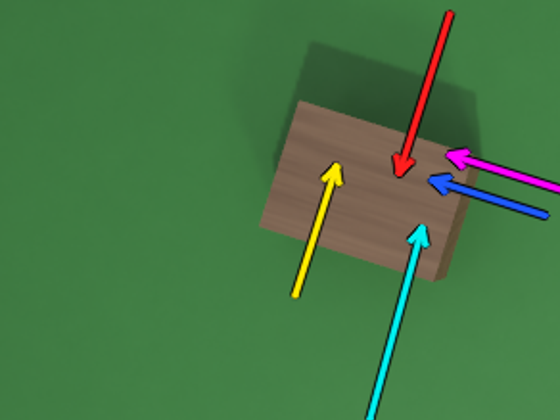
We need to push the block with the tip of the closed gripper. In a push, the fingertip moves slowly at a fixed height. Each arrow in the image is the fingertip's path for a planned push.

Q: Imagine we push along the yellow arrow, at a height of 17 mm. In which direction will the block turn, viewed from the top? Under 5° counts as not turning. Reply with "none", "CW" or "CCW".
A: CW
